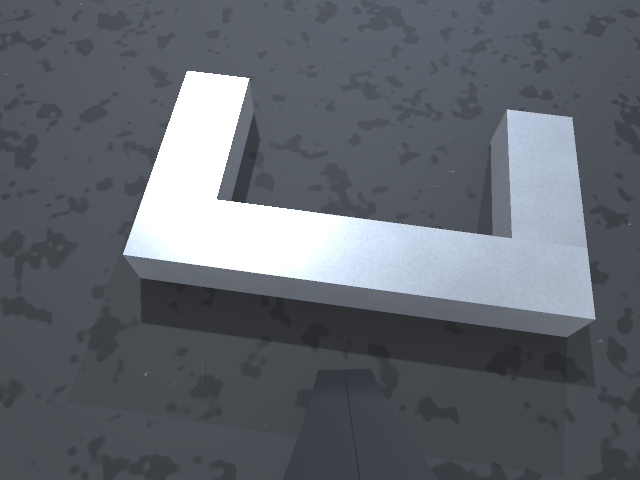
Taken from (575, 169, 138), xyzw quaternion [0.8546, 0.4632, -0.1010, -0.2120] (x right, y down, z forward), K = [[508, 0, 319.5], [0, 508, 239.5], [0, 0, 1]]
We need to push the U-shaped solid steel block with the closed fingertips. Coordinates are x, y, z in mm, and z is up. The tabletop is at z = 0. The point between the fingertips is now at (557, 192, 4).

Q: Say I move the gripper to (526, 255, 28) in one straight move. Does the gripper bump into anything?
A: Yes.
